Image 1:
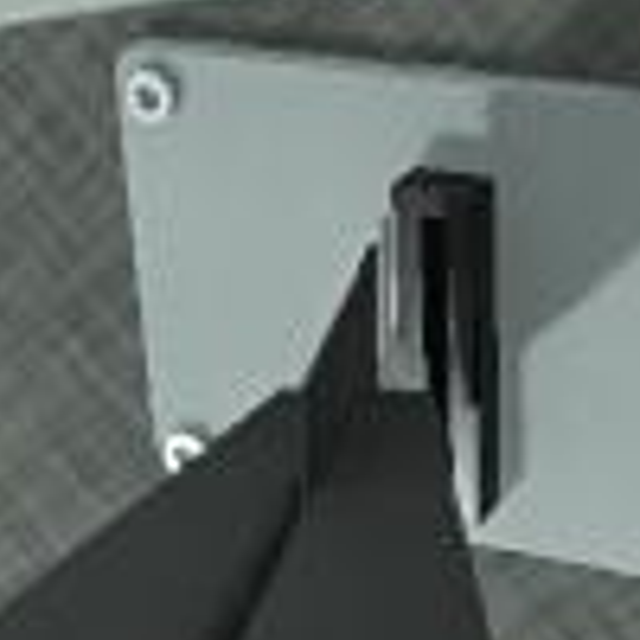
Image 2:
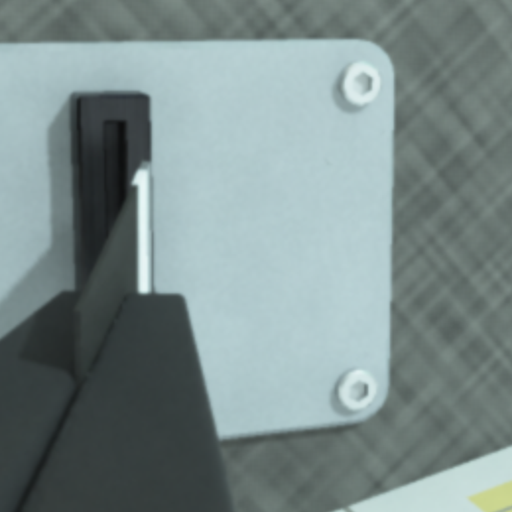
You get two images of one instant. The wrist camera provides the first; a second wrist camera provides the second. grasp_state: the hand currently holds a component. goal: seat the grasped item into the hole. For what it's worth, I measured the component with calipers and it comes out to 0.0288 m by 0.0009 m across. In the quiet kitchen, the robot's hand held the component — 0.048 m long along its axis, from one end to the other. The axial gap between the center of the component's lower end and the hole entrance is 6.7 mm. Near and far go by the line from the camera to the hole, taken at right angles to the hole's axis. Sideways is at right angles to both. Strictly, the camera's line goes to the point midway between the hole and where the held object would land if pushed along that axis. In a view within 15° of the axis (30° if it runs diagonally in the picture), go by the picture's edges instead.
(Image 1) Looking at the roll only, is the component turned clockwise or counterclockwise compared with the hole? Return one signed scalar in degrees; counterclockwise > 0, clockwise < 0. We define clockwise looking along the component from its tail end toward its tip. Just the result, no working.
0

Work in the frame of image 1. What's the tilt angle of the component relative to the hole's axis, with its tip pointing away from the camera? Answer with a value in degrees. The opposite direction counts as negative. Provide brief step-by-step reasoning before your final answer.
Tip at (387, 361)
10 mm back along its center line: (374, 397)
If it were straight, that would be at (338, 405)
The difference has a component of 27.5 px toward the camera
At about 8.78 px/mm, that's 27.5 / 8.78 = 3.1 mm
Its tail end leans asin(3.1 / 10) = 18° that way, so its tip points away from the camera
Answer: 18

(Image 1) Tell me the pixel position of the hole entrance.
(437, 362)

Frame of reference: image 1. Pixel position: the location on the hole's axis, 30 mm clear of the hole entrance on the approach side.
(286, 504)

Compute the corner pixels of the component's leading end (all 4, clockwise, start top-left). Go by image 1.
(381, 218), (391, 219), (392, 496), (383, 496)

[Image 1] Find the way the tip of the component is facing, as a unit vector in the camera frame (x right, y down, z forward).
[-0.03, -0.30, 0.95]

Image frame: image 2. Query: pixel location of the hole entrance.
(118, 247)

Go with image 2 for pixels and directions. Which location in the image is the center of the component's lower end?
(147, 280)

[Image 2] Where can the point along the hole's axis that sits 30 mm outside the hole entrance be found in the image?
(180, 305)

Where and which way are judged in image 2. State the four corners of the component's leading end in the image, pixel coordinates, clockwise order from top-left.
(142, 163), (150, 164), (152, 390), (144, 390)

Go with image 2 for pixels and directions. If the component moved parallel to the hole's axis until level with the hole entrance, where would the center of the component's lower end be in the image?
(134, 268)

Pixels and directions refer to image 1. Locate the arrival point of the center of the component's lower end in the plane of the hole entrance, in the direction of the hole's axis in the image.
(417, 334)

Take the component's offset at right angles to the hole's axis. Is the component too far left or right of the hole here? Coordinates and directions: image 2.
right

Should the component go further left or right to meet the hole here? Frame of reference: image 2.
left
